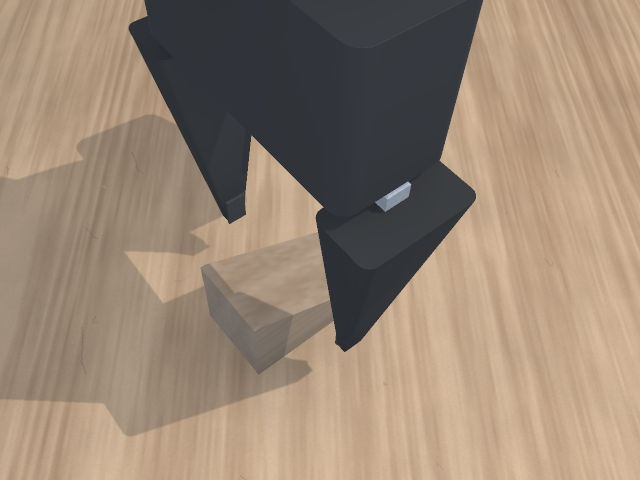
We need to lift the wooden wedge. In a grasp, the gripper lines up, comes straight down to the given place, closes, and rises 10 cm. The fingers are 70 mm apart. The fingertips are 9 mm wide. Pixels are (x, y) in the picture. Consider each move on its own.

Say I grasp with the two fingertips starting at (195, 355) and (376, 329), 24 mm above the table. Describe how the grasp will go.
It slips out as the fingers close.

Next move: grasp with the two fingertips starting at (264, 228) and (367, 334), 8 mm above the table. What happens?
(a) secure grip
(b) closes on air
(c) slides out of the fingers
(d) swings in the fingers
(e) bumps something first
a

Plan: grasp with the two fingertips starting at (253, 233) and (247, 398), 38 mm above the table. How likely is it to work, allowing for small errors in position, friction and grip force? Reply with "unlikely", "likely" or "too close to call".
unlikely

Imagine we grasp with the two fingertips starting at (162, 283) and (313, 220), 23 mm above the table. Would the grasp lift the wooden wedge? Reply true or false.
false

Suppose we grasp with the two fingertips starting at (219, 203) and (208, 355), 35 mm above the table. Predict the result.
It slips out of the fingers as they lift.

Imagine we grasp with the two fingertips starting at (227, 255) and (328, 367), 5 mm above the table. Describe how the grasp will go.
It's held firmly, and lifts cleanly.

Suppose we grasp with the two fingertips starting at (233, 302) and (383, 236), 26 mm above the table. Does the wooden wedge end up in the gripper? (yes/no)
no

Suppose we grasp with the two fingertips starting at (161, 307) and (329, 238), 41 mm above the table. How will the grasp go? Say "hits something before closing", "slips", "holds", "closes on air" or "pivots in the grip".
closes on air

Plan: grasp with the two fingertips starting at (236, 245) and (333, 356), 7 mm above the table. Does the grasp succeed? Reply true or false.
true

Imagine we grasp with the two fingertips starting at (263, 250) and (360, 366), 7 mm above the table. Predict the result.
It's held firmly, and lifts cleanly.

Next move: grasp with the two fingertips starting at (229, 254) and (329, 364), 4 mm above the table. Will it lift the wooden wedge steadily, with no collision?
Yes

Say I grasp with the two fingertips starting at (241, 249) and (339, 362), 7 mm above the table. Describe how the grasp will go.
It's held firmly, and lifts cleanly.
